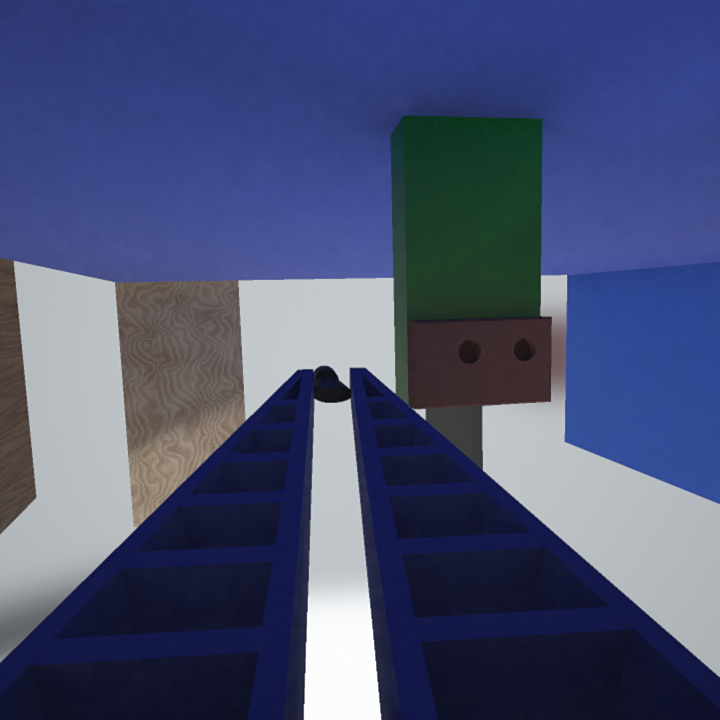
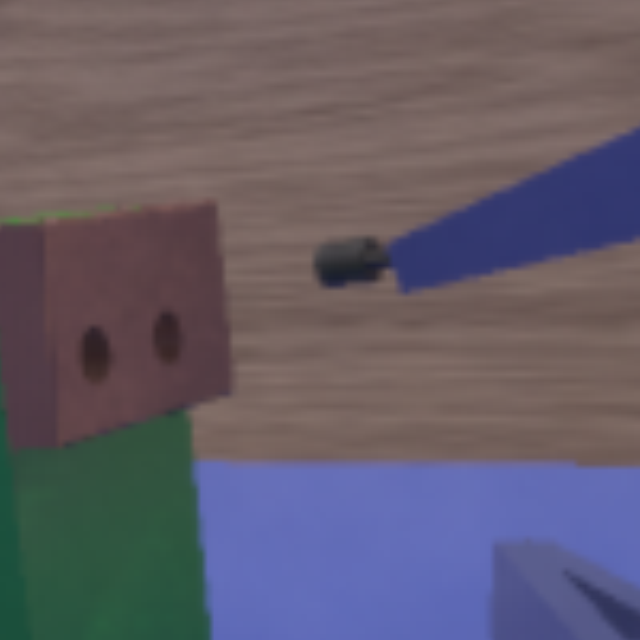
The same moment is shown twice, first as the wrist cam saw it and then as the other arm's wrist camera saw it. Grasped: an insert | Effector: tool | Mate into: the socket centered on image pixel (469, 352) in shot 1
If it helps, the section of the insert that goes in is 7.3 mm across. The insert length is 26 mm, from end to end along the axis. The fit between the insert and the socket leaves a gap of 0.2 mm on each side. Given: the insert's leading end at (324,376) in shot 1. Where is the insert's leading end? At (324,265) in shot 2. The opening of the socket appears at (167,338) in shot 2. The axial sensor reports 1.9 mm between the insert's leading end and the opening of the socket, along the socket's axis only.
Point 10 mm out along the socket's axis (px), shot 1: (481,354)
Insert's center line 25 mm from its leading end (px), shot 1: (333,393)
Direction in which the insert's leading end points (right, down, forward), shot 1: [-0.16, -0.15, 0.98]
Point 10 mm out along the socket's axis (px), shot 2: (232,335)
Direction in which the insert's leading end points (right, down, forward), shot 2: [-0.85, 0.03, 0.53]
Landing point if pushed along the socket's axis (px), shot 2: (313,266)
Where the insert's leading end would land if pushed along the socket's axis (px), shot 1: (323,376)
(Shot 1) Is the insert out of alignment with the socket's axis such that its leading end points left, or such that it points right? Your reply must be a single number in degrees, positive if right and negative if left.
-1
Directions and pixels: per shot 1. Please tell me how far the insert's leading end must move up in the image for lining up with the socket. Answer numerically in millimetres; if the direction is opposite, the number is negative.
+7
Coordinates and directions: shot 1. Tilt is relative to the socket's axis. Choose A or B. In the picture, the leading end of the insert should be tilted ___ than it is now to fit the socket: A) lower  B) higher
A
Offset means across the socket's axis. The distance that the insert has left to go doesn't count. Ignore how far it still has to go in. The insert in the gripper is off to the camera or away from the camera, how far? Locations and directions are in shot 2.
Away from the camera, 46 mm.
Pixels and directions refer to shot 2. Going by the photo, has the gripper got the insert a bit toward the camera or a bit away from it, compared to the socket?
A bit away from the camera, 46 mm.
